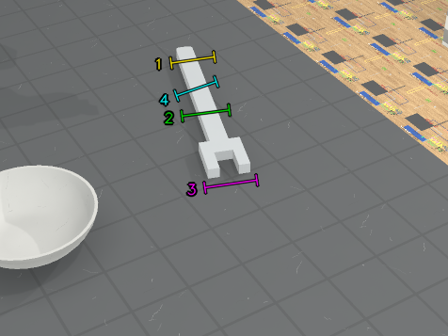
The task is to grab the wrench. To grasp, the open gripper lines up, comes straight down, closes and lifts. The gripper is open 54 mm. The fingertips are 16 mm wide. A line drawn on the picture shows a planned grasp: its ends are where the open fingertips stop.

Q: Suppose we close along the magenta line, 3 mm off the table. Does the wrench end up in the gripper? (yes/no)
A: no
